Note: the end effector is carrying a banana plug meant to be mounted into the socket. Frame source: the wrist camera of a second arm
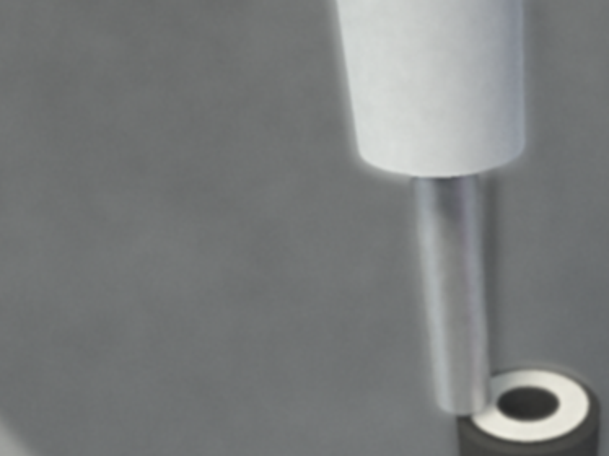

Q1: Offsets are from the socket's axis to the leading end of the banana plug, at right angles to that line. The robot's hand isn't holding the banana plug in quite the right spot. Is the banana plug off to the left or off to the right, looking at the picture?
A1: It's off to the left.
